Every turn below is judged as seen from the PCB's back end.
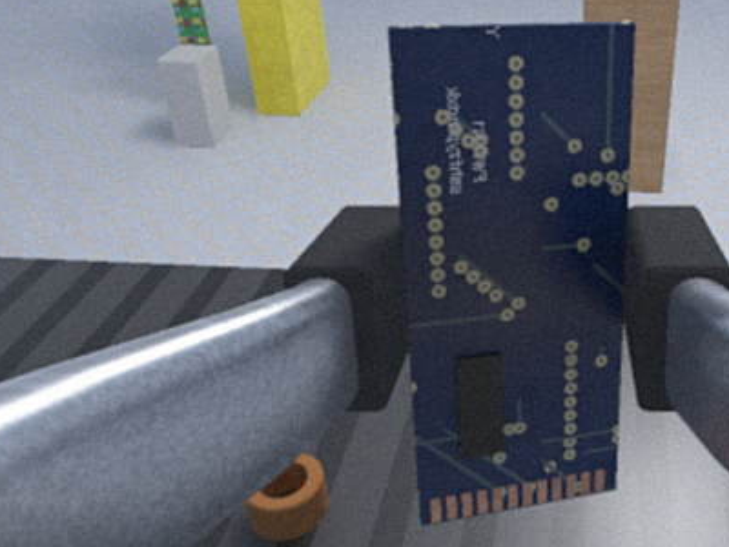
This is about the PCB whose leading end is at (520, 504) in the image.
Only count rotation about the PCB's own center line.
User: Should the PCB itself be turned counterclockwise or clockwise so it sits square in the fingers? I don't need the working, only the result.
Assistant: Clockwise
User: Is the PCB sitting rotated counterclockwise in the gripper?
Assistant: Yes
